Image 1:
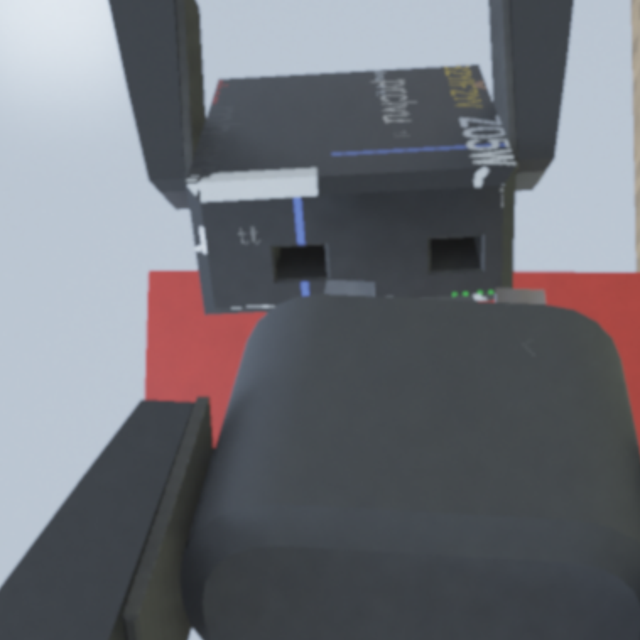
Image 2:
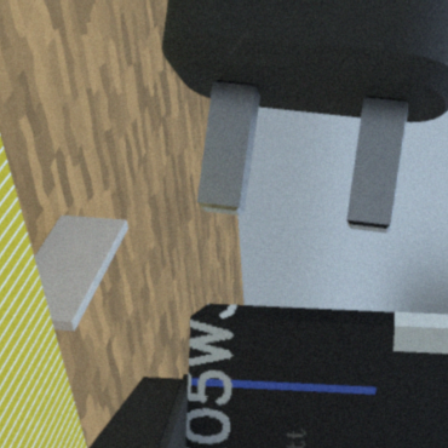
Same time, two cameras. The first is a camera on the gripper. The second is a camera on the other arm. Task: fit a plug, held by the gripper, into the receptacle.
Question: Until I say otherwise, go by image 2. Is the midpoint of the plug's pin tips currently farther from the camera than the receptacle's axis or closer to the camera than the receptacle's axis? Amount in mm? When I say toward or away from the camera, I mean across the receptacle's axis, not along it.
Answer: Farther, 0.2 mm
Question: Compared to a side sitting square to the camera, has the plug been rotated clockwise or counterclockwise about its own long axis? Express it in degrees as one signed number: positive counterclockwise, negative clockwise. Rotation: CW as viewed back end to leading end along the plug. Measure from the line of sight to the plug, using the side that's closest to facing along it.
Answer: -9
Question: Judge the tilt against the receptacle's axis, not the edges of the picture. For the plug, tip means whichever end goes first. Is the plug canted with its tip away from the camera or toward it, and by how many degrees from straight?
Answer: Tip toward the camera, 2°
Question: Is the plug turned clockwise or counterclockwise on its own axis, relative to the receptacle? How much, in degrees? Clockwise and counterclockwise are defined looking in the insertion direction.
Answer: Clockwise, 4 degrees
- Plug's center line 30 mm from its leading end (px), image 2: (322, 11)
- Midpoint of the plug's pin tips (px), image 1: (434, 296)
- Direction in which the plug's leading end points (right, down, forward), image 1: [0.07, -0.60, 0.80]
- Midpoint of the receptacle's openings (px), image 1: (378, 259)
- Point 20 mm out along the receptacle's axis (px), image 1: (382, 323)
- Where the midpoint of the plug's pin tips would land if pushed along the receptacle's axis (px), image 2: (289, 311)
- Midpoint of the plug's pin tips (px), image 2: (293, 219)
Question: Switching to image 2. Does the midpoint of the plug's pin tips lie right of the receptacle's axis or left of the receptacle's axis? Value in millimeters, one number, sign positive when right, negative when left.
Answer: -7.0
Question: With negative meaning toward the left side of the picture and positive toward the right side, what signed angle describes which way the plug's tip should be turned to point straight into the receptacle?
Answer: +5°
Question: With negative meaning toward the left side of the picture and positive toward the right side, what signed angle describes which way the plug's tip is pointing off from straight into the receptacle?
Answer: -5°
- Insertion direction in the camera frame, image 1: [-0.02, -0.56, 0.83]
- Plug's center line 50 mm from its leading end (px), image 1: (423, 542)
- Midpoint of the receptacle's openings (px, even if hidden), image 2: (337, 313)
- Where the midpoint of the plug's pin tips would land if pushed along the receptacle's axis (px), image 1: (428, 255)
